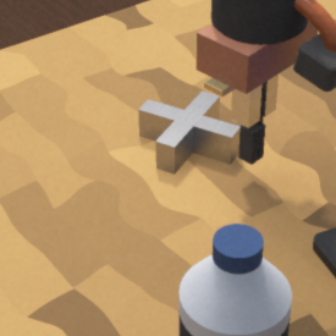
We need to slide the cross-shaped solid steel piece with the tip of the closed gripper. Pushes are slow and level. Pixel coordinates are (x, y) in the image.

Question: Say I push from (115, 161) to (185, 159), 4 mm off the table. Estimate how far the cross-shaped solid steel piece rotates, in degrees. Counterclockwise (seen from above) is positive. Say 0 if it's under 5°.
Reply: 31
